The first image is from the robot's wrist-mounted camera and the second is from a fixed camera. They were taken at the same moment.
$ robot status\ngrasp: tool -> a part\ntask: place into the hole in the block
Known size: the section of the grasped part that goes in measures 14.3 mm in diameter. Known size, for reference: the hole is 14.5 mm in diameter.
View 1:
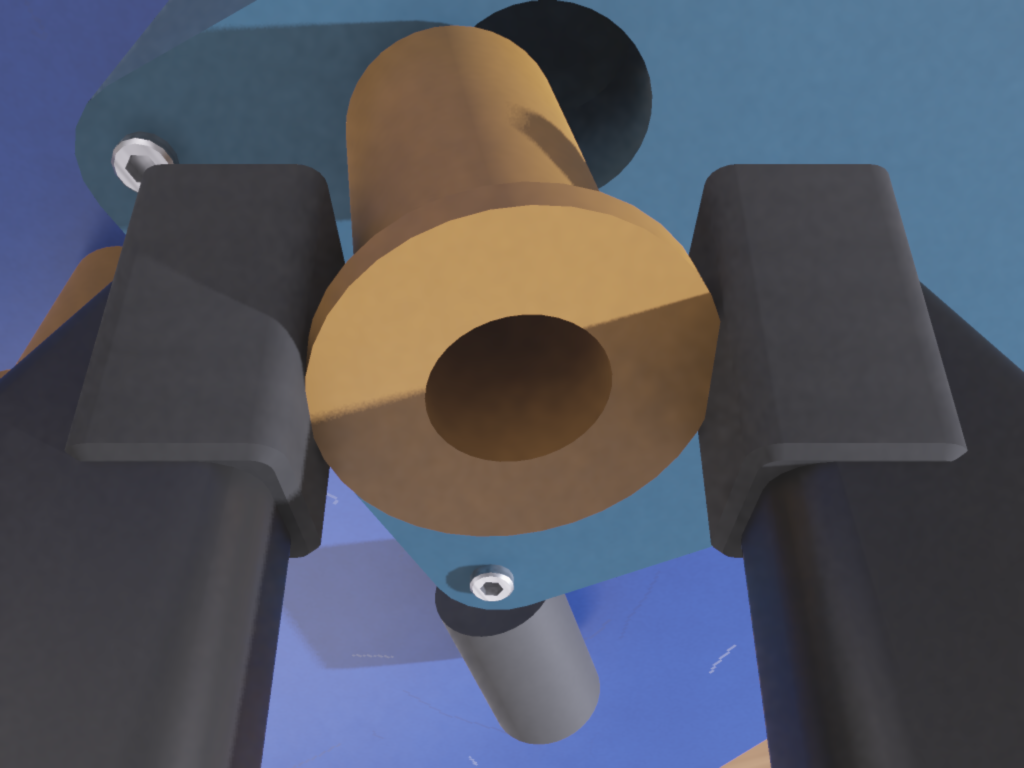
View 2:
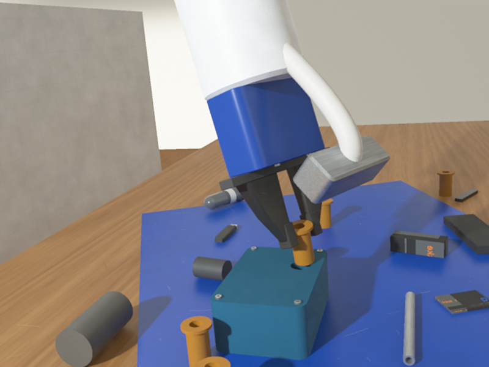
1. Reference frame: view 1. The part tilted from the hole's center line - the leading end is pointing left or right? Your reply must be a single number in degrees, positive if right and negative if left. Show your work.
Leading end at (453,131)
20 mm back along its center line: (495,296)
If it were straight, that would be at (434,302)
The difference has a component of 60.9 px right
At about 19.25 px/mm, that's 60.9 / 19.25 = 3.2 mm
Its rear end leans asin(3.2 / 20) = 9° that way, so its leading end points left
Final answer: -9
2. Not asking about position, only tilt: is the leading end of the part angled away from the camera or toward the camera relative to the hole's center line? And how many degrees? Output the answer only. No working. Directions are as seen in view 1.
away, 1°
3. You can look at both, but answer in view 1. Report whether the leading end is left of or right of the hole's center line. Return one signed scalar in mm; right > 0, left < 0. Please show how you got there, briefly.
Leading end at (453,131), hole at (544,108)
Gap along the axis ≈ 1.3 mm
Pushed straight in, it lands at (454,123)
Its miss has a component of 90.3 px left
Scale that way ≈ 14.67 px/mm
Offset = 90.3 / 14.67 = 6.2 mm
Final answer: -6.2
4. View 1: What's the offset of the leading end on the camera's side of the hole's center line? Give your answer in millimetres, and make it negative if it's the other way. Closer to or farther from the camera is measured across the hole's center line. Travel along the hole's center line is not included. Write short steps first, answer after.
View 1: leading end at (453,131), hole at (544,108)
View 2: leading end at (304,260), hole at (300,265)
Let g be the gap along the axis, d the offset away from view 1's camera, and s the offset to the right in view 1
s ≈ -6.2 mm
In view 1 it looks 1.1 mm out along the axis: 0.41 g + 0.91 d + 0.1 s = 1.1
In view 2 it looks 3.4 mm out along the axis: 0.92 g + 0.27 d - 0.3 s = 3.4
Solving: g = 1.3 mm, d = 1.3 mm
Final answer: -1.3
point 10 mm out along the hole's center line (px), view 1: (548,179)
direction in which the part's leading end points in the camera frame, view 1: [-0.16, -0.62, 0.76]
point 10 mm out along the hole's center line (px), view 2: (299,252)
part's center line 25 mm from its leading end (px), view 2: (299,229)
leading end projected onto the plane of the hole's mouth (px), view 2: (304,262)
